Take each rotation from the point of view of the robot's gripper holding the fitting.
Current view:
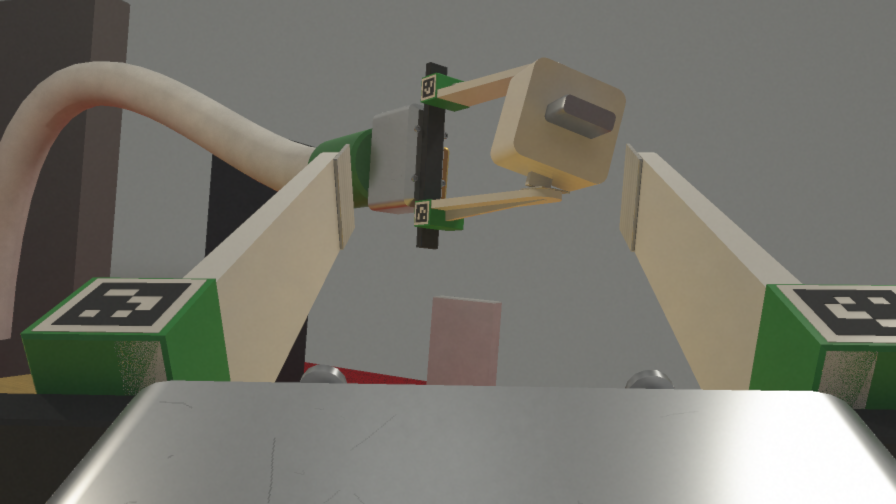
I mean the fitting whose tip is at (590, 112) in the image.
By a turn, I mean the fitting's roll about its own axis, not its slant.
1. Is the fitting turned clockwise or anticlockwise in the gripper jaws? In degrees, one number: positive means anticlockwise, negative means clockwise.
13

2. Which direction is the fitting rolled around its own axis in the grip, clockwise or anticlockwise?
anticlockwise

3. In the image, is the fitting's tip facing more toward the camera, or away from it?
toward
